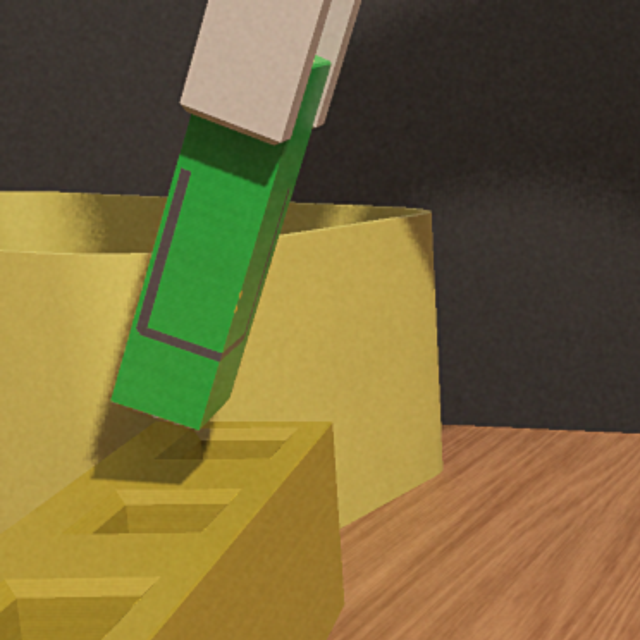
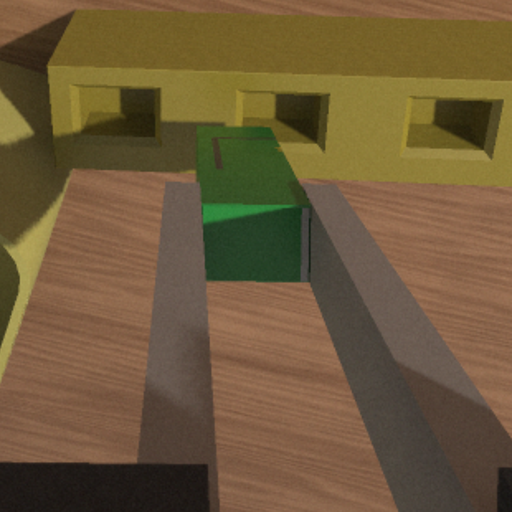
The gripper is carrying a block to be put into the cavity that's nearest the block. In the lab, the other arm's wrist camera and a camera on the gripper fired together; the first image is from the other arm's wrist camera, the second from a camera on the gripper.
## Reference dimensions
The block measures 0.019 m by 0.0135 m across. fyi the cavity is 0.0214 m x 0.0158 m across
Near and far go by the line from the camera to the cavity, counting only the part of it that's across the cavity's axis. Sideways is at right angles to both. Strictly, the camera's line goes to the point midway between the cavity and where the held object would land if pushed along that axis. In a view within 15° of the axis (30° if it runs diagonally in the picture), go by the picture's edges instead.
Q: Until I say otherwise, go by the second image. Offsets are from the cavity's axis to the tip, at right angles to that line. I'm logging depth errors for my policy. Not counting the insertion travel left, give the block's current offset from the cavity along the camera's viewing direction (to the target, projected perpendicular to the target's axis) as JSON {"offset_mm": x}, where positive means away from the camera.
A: {"offset_mm": -1.1}
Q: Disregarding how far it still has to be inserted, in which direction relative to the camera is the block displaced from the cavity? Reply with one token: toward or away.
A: toward
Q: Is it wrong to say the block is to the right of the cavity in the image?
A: Yes
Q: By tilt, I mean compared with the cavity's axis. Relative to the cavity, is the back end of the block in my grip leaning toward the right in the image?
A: Yes
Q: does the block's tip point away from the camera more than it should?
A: yes
